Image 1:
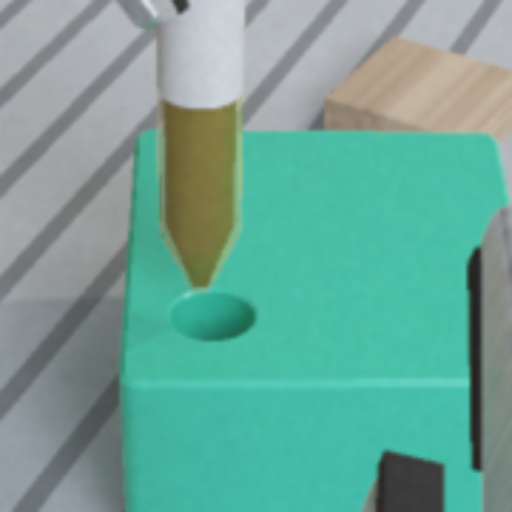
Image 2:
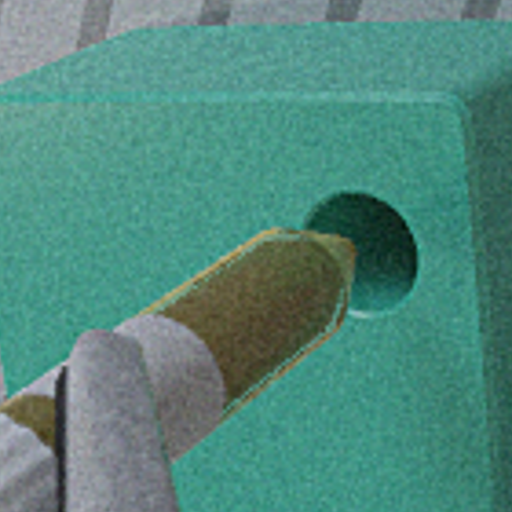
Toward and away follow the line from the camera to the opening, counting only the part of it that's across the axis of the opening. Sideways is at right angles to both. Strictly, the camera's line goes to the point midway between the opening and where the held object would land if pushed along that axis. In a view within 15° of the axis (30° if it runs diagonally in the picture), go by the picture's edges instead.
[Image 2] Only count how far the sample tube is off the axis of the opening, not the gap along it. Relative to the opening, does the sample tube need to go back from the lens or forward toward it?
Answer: Back from the lens, 3.1 mm.
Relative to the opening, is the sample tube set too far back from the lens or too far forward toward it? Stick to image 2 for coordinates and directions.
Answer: Too far forward toward the lens, 3.1 mm.
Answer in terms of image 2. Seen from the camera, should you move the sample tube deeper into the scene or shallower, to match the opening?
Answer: Deeper
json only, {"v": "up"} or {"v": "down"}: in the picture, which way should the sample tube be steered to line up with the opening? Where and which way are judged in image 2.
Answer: {"v": "down"}
